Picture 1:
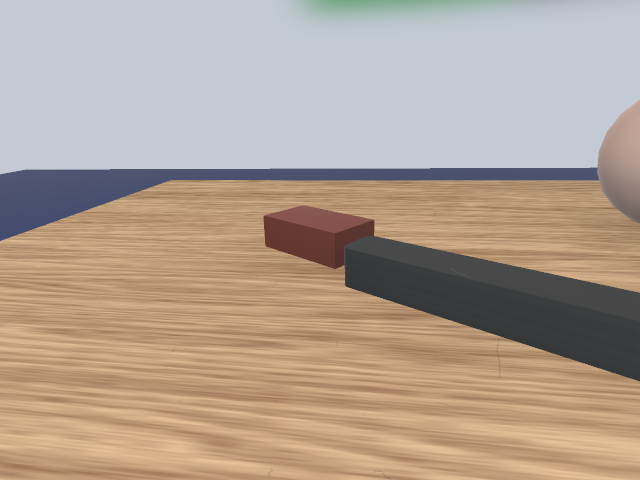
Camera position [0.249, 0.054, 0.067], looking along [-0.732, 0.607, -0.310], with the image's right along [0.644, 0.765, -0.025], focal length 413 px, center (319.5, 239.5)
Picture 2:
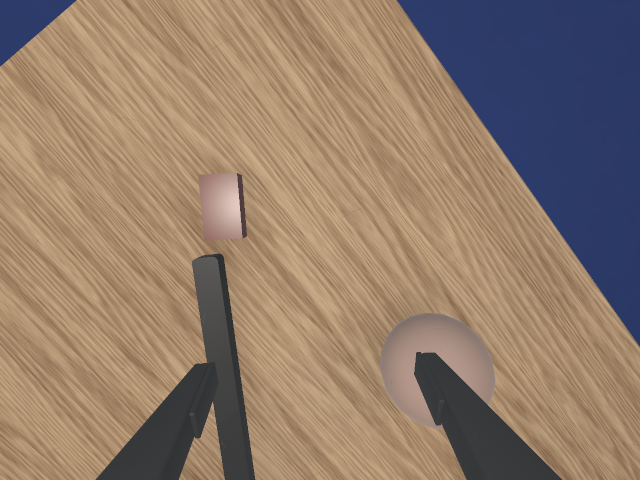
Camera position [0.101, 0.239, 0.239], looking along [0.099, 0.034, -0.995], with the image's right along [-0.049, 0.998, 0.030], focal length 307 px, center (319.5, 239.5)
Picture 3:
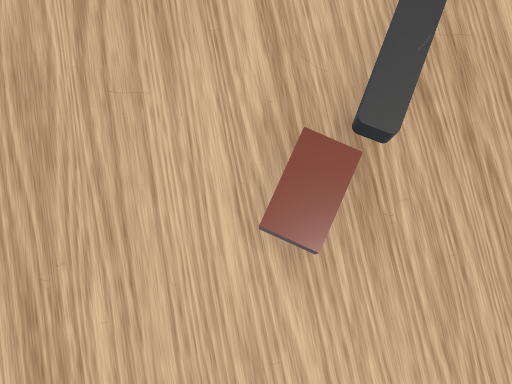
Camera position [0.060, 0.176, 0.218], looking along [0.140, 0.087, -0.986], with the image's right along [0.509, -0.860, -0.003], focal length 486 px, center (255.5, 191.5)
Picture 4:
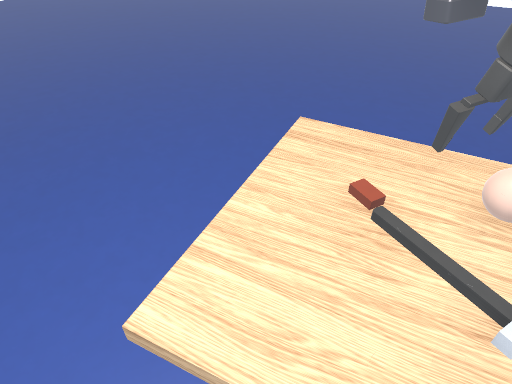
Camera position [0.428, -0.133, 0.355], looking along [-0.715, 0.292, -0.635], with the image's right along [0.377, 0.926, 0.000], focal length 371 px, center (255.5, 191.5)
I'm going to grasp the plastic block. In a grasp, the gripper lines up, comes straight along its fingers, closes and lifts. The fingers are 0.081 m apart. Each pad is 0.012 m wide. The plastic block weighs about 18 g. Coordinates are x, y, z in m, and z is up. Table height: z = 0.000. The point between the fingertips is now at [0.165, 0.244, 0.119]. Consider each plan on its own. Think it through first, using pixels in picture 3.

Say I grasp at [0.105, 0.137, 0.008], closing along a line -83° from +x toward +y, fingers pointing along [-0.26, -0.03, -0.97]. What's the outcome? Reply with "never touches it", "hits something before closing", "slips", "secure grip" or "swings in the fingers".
Open fingertips: [301, 191] and [476, 267]
Their height above the table: 0.008 m
Way in: a finger hits the plastic block at [306, 170].
Answer: hits something before closing

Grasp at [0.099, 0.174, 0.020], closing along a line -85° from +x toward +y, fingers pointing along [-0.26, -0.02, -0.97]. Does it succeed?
Open fingertips: [221, 151] and [400, 235]
Their height above the table: 0.020 m
Way in: clear.
Between the pads: nothing. They close 0.003 m short of it.
Answer: No.

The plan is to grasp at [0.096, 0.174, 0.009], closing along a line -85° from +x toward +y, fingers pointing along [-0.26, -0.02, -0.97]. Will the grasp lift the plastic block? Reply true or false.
Open fingertips: [220, 164] and [390, 245]
Their height above the table: 0.009 m
Way in: clear.
The fingers overlap it by 0.009 m from their tips.
Width at the pads: 0.027 m
Once gripped, the pads press on it head-on.
Weight: about 18 g
Center of mass: [309, 191]
The pads can hold that.
Answer: true

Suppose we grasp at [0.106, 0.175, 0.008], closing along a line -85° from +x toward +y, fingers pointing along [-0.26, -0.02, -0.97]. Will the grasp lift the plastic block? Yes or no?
Open fingertips: [229, 144] and [398, 221]
Their height above the table: 0.008 m
Way in: clear.
The fingers overlap it by 0.010 m from their tips.
Width at the pads: 0.027 m
Once gripped, the pads press on it head-on.
Weight: about 18 g
Center of mass: [309, 191]
The pads can hold that.
Answer: Yes

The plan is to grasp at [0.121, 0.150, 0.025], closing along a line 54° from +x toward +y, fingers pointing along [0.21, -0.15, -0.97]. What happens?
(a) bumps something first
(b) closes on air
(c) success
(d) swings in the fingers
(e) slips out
Open fingertips: [347, 86] and [433, 267]
Their height above the table: 0.025 m
Way in: clear.
Between the pads: nothing. They close 0.008 m short of it.
Answer: b
